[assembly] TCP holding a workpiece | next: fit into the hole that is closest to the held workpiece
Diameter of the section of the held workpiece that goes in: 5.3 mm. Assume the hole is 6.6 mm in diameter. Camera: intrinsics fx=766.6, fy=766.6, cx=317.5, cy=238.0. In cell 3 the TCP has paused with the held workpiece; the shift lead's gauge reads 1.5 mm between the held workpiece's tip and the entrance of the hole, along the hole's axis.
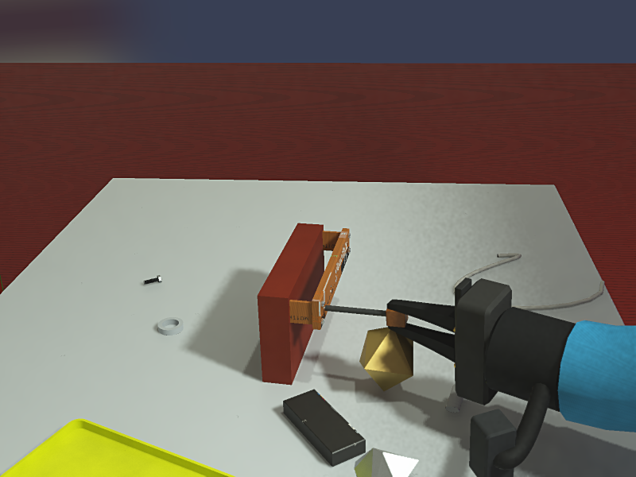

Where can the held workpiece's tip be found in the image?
[325, 307]

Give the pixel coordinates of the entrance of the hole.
[324, 305]

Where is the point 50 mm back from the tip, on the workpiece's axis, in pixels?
[380, 313]

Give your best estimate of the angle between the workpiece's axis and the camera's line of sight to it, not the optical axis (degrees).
74 degrees

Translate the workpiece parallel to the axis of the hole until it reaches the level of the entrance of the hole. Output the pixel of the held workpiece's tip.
[323, 307]

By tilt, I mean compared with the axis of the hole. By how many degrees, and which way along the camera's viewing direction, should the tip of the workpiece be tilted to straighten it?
7° toward the camera

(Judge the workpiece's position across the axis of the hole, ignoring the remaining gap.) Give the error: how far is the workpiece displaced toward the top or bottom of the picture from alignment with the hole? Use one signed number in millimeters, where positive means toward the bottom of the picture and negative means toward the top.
+2.0 mm

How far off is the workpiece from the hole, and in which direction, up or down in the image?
2.0 mm down

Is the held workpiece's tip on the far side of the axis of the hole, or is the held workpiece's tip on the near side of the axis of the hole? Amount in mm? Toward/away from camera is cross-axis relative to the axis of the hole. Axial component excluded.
Unclear from this view: somewhere between 15.0 mm to the near side and 7.0 mm to the far side. I'd look again from closer, or from another side.
